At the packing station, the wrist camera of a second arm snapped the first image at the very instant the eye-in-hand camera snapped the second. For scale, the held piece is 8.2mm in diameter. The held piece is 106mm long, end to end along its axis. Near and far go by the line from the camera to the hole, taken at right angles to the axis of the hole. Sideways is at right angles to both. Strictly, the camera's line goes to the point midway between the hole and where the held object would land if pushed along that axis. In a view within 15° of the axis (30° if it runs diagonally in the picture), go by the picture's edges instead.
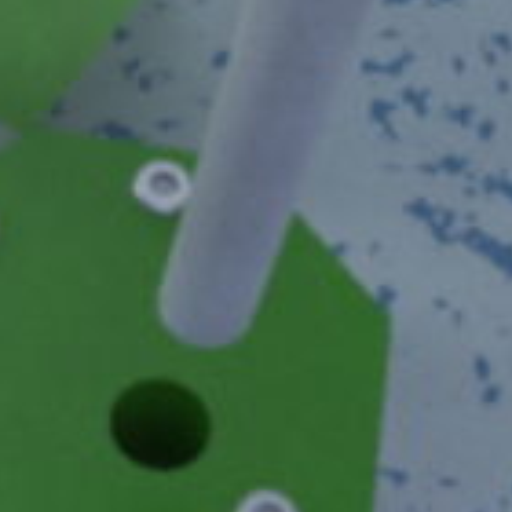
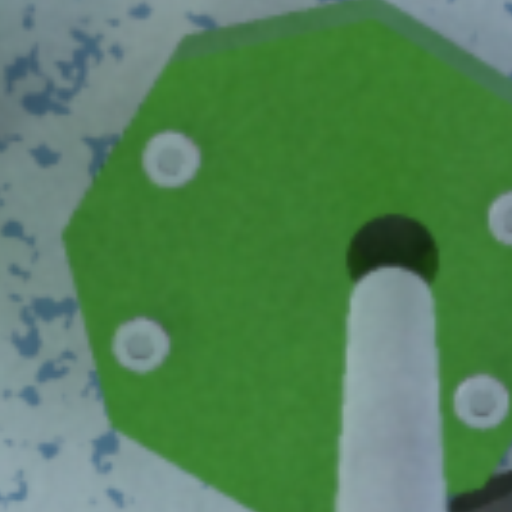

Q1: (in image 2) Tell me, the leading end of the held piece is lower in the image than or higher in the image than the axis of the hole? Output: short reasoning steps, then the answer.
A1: Tip at [391, 307], hole at [393, 259]
Gap along the axis ≈ 23.9 mm
Pushed straight in, it lands at [392, 252]
Its miss has a component of 6.5 px up in the image
Scale that way ≈ 9.1 px/mm
Offset = 6.5 / 9.1 = 0.7 mm
So: higher

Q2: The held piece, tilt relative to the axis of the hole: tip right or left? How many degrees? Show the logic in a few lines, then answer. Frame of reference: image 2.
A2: Tip at [391, 307]
50 mm back along its center line: [391, 461]
If it were straight, that would be at [389, 461]
The difference has a component of 1.4 px right
At about 12.55 px/mm, that's 1.4 / 12.55 = 0.1 mm
Its back end leans asin(0.1 / 50) = 0° that way
So: 0°

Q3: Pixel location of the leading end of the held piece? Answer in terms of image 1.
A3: [205, 304]

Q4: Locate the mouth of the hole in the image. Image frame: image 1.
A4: [160, 424]

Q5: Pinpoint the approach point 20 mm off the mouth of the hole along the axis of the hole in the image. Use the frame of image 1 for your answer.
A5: [191, 329]

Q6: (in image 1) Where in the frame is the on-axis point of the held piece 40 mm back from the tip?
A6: [297, 36]

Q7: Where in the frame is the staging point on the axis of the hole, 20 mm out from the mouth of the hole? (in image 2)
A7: [392, 305]

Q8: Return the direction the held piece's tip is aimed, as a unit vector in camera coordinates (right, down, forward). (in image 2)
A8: [-0.02, -0.22, 0.98]

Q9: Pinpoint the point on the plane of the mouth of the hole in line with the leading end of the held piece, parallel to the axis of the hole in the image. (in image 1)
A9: [166, 421]
